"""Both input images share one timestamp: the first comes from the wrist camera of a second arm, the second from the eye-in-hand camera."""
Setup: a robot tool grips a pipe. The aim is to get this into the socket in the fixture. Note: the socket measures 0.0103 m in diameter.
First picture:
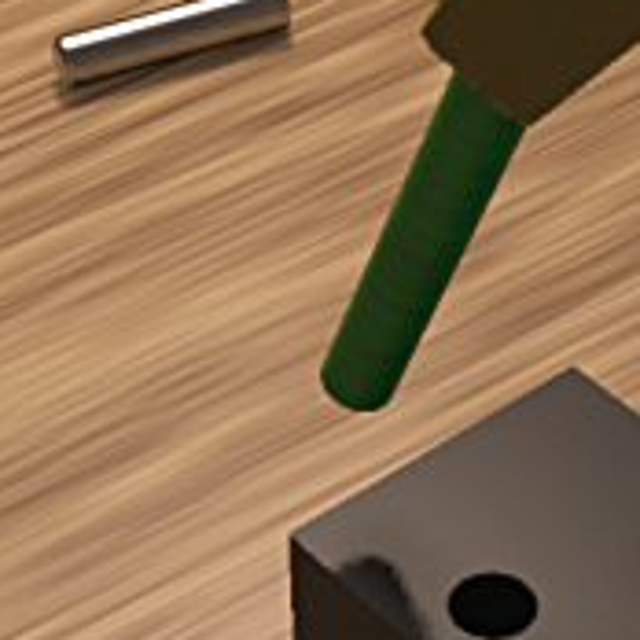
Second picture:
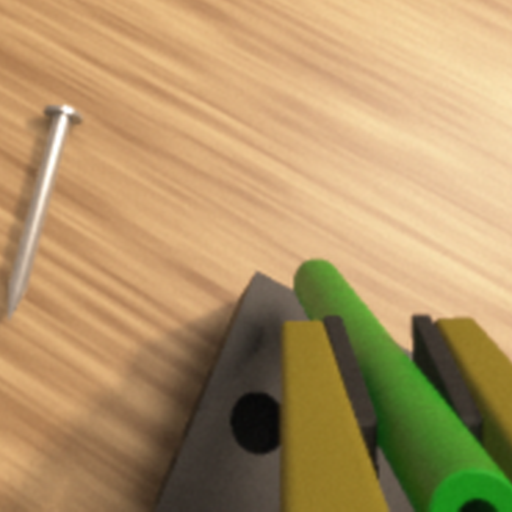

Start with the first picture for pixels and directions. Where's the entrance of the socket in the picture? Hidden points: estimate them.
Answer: (492, 605)

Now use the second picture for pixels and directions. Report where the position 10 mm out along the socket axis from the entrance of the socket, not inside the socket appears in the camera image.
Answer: (264, 419)

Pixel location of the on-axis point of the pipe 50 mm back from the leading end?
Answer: (371, 363)

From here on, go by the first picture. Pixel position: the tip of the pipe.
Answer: (357, 380)

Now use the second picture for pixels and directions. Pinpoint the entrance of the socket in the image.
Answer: (258, 422)

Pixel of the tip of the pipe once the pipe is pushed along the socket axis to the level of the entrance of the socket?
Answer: (302, 299)

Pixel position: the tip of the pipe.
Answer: (317, 284)

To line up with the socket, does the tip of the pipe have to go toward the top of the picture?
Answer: No

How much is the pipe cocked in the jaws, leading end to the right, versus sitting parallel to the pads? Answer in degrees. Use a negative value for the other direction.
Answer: 0

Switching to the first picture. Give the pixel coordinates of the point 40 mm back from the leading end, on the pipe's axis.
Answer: (475, 129)

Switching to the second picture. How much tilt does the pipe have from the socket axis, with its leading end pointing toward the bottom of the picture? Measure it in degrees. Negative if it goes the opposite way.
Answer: -20

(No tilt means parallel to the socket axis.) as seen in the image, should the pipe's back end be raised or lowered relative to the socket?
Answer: it should be raised.

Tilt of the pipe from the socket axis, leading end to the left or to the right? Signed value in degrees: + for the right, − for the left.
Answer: 2

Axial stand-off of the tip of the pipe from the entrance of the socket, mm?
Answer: 18.3 mm

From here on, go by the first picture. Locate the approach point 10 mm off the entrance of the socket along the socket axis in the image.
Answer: (496, 543)

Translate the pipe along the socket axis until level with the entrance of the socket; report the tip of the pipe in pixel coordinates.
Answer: (358, 497)

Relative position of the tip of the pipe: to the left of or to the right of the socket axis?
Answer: Left
